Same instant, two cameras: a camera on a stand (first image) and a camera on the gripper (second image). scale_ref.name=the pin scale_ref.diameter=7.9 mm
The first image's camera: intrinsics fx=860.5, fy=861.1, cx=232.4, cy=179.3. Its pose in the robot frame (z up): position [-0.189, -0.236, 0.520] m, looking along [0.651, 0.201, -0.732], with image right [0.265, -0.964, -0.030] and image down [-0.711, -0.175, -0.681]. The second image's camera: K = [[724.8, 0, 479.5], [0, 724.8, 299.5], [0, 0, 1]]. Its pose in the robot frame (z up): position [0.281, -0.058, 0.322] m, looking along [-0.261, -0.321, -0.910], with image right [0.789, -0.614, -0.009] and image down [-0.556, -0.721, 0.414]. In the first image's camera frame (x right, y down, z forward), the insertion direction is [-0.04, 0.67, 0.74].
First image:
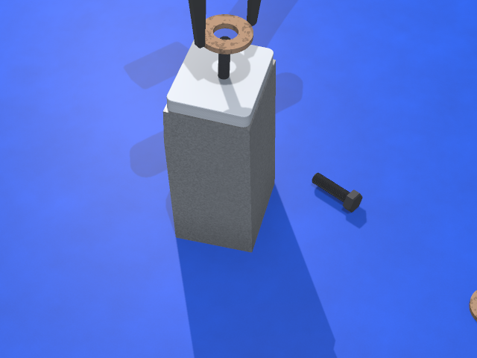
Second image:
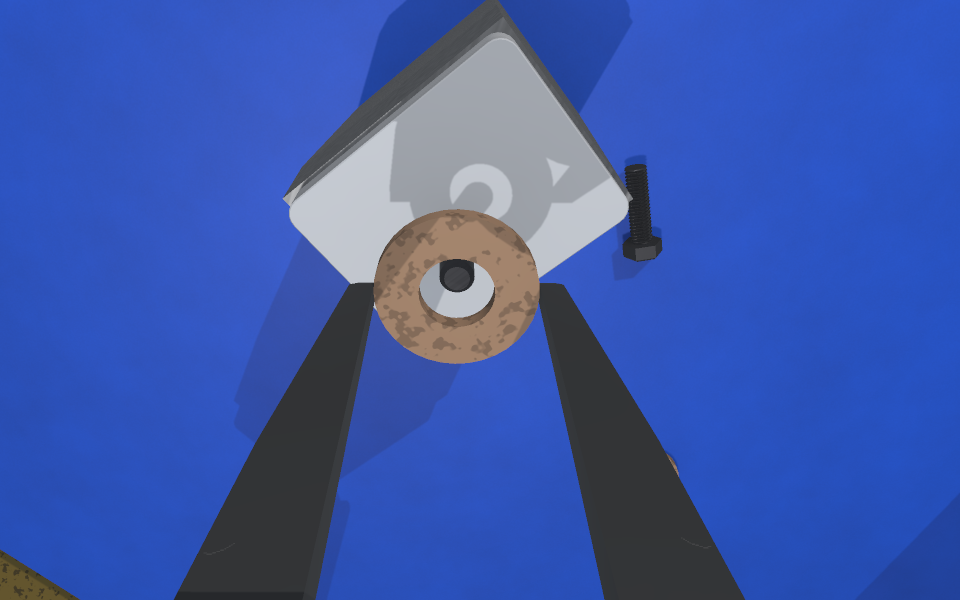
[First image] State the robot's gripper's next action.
It's lined up and straight, so guide it straight on.
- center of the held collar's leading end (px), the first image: (225, 36)
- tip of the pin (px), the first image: (225, 38)
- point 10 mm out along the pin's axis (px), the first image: (225, 26)
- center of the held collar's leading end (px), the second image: (456, 285)
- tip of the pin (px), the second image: (457, 278)
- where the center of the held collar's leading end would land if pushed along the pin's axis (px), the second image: (456, 280)
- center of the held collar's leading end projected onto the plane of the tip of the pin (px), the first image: (225, 39)

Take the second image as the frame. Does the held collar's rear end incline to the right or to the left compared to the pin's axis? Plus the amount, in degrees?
0°
